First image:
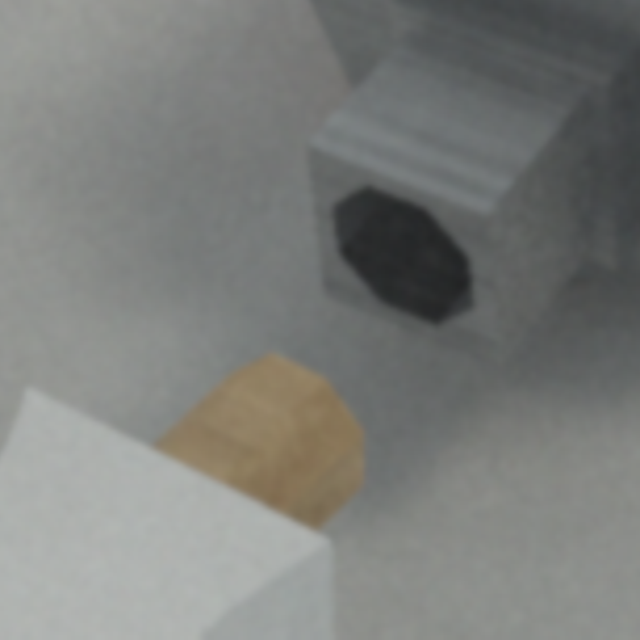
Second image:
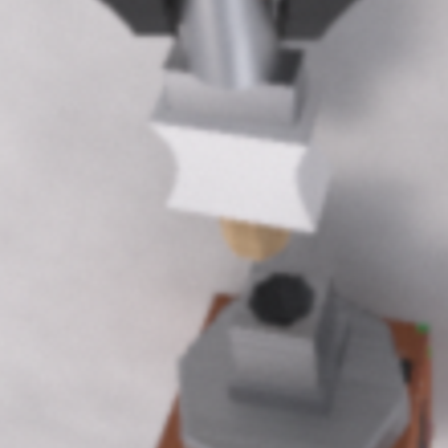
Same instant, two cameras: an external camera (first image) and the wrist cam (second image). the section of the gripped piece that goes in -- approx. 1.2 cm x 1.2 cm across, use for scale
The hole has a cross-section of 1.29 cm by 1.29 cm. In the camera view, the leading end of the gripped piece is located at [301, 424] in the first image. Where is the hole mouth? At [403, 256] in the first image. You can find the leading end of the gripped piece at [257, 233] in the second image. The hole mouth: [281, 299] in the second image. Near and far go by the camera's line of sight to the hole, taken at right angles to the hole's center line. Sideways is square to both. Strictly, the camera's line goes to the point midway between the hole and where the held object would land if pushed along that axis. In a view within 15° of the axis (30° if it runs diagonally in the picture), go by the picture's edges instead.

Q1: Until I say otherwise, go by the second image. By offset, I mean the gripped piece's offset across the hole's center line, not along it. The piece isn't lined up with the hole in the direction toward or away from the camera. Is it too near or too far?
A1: Too far
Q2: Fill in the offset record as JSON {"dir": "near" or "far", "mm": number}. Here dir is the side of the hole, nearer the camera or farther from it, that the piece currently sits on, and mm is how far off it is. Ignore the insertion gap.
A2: {"dir": "far", "mm": 0.9}
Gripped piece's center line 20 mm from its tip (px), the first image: [125, 593]
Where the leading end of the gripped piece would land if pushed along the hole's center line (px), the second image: [267, 297]
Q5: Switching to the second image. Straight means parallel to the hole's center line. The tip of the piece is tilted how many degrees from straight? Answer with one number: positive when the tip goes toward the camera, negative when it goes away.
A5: -6°
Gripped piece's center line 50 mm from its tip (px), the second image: [230, 40]
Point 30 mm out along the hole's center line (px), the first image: [174, 524]
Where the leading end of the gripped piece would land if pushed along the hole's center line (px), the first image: [433, 267]
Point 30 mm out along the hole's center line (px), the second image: [266, 189]
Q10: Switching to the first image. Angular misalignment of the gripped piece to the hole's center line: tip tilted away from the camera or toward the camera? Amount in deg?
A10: Away, 4°
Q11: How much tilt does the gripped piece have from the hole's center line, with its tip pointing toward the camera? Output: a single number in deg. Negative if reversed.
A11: -4
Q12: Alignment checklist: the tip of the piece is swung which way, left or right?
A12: right
